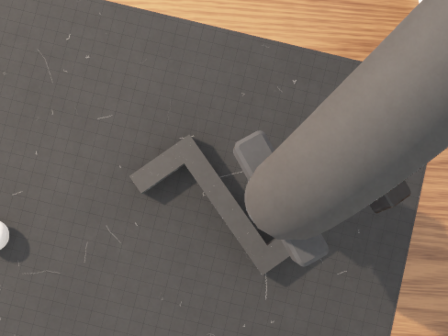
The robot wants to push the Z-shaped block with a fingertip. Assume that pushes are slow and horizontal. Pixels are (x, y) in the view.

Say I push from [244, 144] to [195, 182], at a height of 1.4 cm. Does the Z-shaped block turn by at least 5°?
Yes
